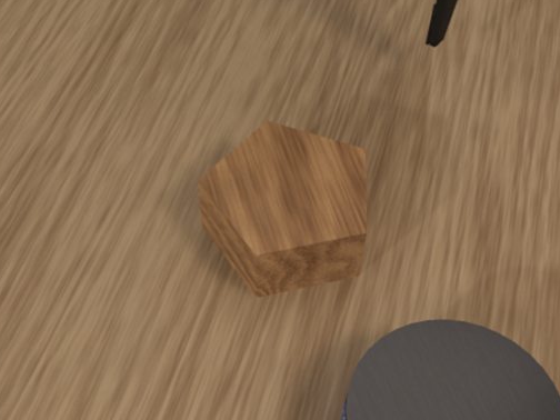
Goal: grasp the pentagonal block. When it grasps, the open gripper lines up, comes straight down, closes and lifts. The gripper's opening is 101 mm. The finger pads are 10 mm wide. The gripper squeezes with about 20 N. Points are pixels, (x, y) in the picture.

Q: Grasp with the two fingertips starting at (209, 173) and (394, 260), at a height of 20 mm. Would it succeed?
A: Yes
